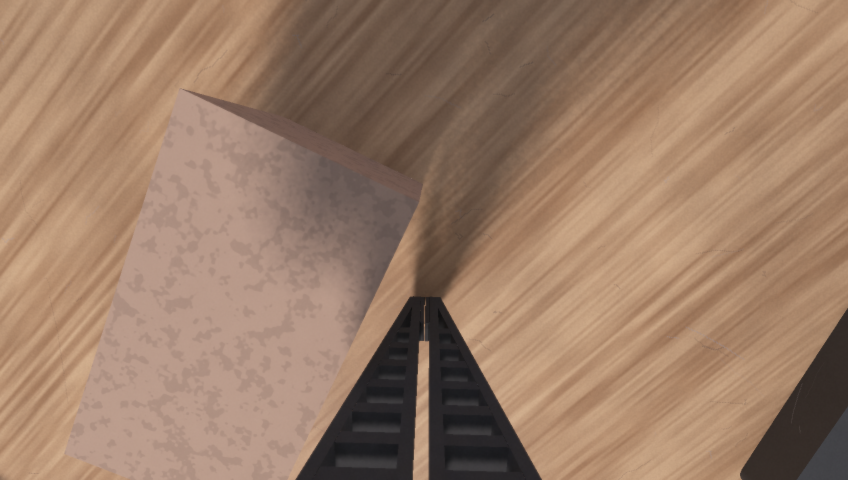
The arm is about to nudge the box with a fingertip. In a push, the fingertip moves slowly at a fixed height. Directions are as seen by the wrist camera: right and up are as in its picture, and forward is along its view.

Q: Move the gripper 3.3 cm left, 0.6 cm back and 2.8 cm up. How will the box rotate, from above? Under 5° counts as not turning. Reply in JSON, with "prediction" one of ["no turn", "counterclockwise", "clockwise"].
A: {"prediction": "counterclockwise"}

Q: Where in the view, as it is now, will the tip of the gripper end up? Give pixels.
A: (332, 230)

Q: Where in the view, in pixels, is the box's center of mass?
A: (274, 295)

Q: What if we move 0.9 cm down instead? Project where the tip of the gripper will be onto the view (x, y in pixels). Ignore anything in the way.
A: (425, 330)

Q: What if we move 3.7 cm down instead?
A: (425, 404)

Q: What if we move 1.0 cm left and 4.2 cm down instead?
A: (397, 416)
